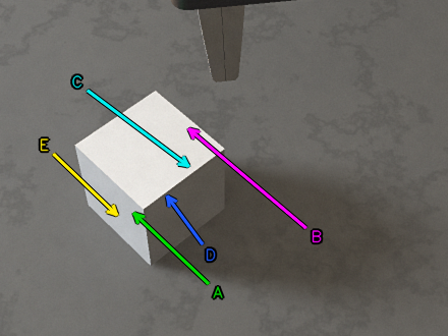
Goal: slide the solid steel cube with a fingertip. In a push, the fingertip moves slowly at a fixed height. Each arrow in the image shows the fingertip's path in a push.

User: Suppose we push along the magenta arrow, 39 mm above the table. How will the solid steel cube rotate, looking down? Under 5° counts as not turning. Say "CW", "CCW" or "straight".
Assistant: CCW
